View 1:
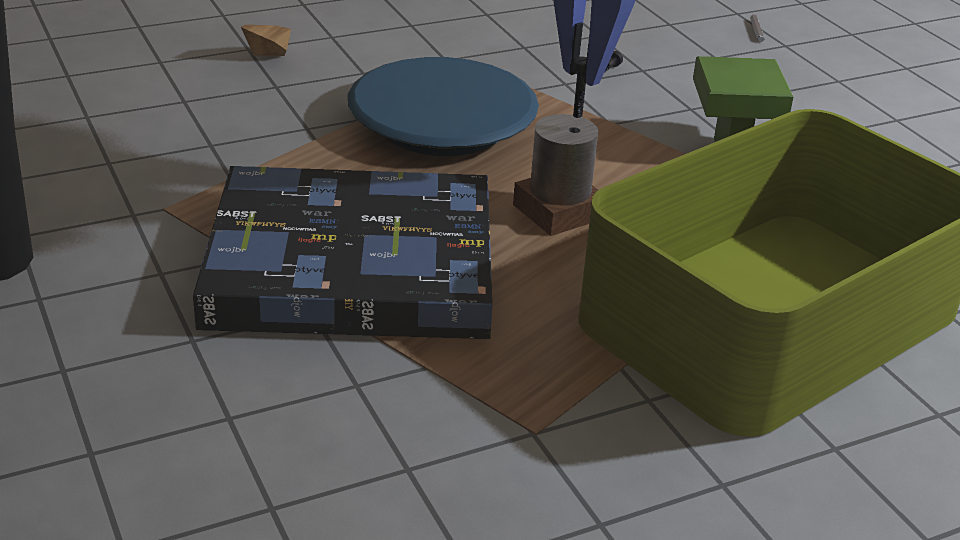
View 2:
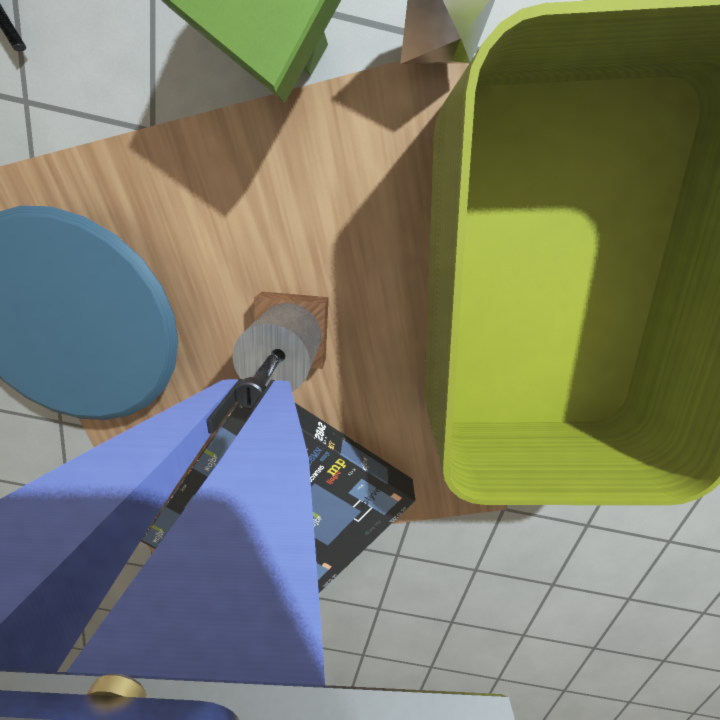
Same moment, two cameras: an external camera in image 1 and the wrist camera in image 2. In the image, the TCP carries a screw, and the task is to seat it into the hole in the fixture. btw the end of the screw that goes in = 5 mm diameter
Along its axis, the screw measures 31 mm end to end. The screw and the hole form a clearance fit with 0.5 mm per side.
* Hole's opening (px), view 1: (574, 130)
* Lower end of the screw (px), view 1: (577, 116)
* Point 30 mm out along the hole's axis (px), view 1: (579, 76)
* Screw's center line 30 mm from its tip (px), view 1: (583, 62)
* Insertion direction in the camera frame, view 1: [-0.05, 0.82, 0.57]
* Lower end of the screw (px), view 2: (273, 360)
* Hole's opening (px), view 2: (278, 355)
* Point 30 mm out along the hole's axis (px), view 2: (257, 387)
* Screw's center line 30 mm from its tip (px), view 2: (249, 394)
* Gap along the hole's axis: 8 mm
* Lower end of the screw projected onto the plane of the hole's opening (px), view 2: (278, 352)
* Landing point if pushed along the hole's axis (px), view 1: (576, 129)
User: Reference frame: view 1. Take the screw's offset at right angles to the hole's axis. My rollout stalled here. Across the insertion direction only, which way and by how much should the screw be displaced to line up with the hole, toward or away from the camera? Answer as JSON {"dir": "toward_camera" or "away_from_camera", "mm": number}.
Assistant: {"dir": "toward_camera", "mm": 1}
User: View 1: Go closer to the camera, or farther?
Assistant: Closer.
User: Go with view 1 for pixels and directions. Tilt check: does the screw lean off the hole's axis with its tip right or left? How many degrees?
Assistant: 0°
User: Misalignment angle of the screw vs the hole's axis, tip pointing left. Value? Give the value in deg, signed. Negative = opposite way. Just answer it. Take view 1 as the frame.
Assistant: 0
